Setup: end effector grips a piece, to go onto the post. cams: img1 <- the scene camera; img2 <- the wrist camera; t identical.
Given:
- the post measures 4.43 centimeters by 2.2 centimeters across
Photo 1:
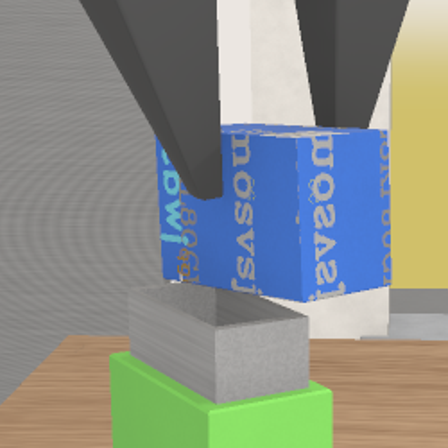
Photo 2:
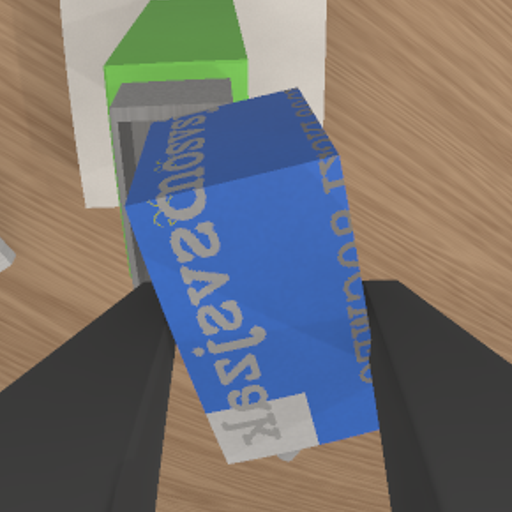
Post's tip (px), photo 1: x=215, y=302
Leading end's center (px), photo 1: x=274, y=282
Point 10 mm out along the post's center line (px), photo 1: x=214, y=257
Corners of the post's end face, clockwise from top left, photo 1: x=127, y=288, x=215, y=277, x=309, y=316, x=214, y=330
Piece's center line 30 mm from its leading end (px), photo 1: x=269, y=148
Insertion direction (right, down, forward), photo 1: [-0.02, 0.97, 0.22]
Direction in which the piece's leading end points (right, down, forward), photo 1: [0.02, 0.98, 0.18]
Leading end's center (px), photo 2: x=255, y=225
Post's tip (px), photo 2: x=179, y=215
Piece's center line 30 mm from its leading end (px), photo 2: x=271, y=321
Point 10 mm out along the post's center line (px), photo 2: x=177, y=244
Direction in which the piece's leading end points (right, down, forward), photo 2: [-0.11, -0.35, 0.93]
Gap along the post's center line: 0.3 cm
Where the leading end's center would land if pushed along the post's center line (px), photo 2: x=254, y=217
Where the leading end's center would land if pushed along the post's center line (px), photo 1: x=274, y=295
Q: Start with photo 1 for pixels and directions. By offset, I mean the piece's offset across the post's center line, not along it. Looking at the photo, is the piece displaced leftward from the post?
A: No
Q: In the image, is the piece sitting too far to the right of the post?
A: Yes
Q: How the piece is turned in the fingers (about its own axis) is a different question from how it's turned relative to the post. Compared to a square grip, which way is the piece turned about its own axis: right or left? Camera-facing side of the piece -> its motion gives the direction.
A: Right
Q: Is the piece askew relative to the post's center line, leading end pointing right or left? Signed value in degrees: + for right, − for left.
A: 2
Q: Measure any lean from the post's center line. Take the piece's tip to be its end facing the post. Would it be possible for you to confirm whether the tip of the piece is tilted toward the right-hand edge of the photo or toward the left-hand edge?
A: It is tilted toward the right-hand edge.
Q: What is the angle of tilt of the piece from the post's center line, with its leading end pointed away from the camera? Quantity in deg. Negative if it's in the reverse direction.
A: -3
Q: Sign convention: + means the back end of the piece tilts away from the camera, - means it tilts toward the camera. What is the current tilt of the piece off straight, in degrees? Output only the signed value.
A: +3
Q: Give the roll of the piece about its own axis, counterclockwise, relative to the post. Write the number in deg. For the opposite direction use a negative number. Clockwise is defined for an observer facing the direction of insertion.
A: 12
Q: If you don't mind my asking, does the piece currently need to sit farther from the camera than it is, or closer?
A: closer
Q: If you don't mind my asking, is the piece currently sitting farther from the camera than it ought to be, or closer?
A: farther
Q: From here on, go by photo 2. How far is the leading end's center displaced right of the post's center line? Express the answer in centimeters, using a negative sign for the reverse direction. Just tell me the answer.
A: 1.4
